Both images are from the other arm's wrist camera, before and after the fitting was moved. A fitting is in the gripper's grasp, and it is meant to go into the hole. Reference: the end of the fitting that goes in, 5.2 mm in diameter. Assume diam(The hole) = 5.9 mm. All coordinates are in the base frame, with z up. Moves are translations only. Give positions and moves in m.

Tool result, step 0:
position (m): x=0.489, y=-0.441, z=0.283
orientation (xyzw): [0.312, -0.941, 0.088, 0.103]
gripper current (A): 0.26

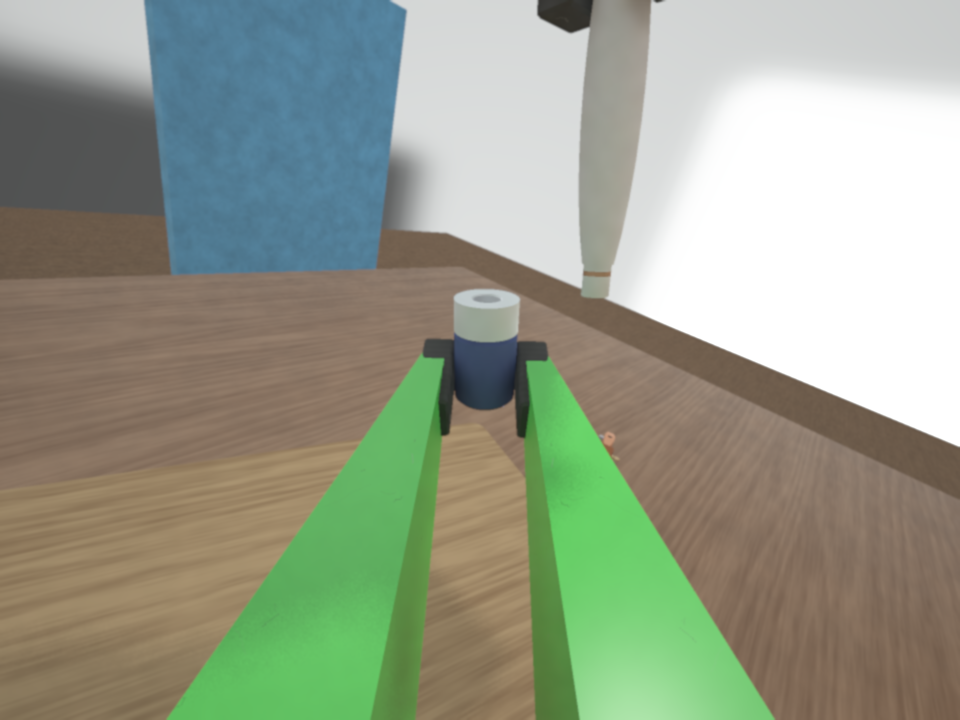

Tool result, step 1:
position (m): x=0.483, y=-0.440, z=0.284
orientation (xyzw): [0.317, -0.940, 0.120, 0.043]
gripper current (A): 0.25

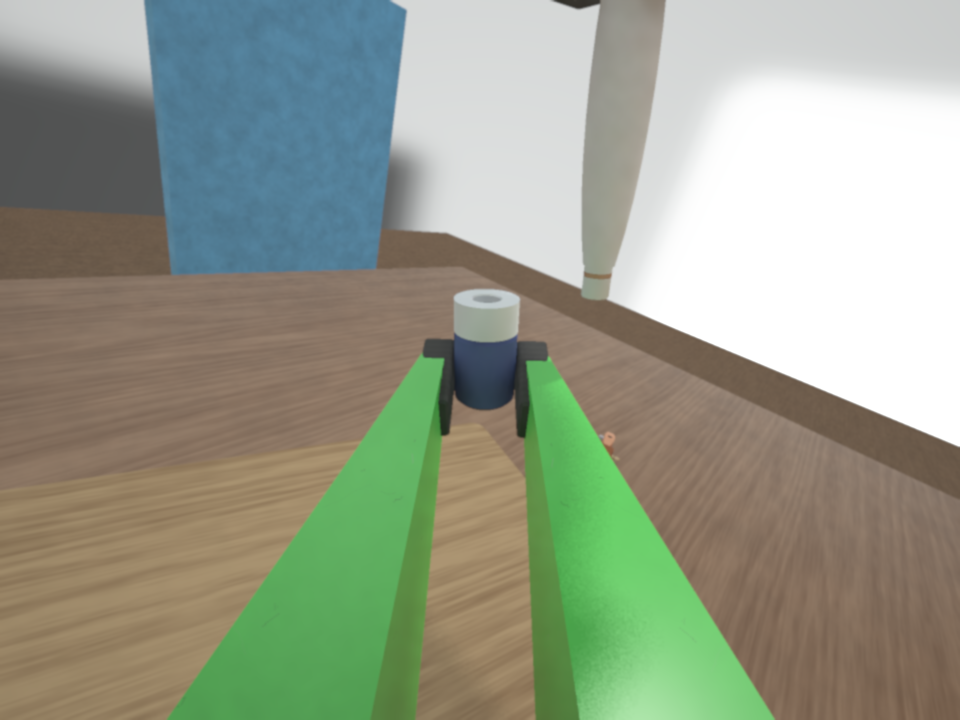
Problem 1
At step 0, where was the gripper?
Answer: x=0.489, y=-0.441, z=0.283

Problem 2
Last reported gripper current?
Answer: 0.25 A

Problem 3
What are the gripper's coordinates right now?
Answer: x=0.483, y=-0.440, z=0.284
